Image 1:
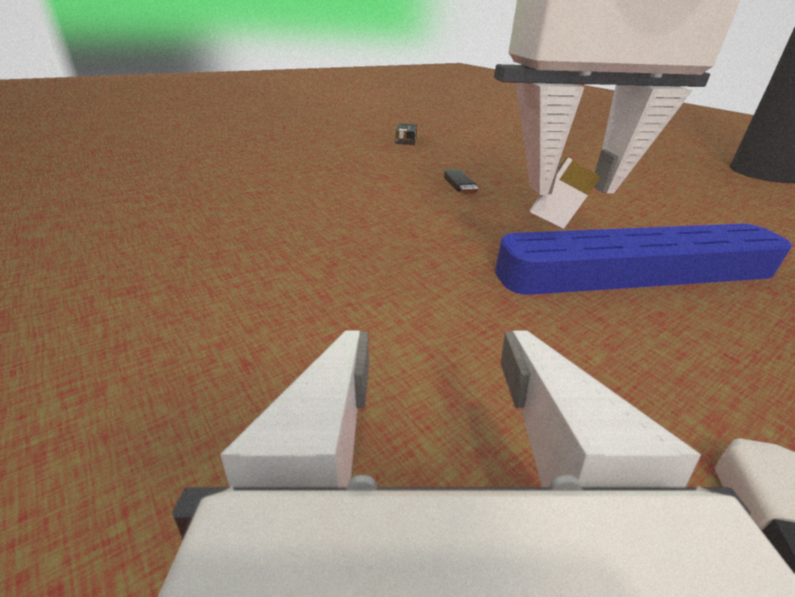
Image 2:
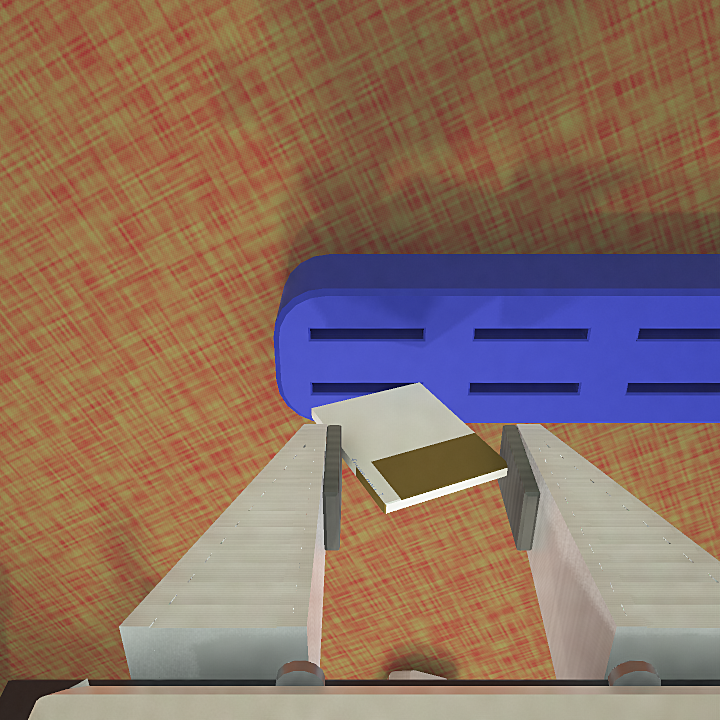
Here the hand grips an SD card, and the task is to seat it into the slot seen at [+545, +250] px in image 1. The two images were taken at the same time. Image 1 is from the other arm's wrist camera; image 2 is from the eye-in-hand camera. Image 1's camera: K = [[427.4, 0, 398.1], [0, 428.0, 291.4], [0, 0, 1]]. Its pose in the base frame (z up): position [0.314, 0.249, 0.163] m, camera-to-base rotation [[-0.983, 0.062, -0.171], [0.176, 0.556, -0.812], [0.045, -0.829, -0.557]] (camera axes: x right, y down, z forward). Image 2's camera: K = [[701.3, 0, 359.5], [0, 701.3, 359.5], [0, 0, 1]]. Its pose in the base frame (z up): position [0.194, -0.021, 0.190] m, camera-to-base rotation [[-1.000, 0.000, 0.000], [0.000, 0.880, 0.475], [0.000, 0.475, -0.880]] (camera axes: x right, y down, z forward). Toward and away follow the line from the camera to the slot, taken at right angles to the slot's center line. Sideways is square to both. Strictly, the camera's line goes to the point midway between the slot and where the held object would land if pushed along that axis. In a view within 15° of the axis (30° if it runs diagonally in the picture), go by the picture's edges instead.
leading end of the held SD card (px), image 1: [546, 220]
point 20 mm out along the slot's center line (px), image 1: [554, 216]
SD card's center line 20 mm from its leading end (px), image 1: [569, 187]
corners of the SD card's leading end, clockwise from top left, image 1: [529, 211], [561, 227], [563, 228], [530, 212]
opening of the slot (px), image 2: [366, 388]
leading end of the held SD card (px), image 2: [366, 398]
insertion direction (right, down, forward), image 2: [0.00, -0.47, 0.88]
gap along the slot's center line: 15.0 mm
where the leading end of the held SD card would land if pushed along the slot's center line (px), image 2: [366, 363]
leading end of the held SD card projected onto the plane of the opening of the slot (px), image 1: [540, 244]

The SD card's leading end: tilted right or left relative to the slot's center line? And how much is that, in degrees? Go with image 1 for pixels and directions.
20.5 degrees left

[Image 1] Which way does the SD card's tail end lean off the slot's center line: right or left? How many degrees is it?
20.5 degrees right

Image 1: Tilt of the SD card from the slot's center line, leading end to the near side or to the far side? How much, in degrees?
14.4 degrees to the near side

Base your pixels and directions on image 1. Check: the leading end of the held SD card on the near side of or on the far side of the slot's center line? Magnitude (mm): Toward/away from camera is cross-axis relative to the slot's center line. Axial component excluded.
5.5 mm to the far side
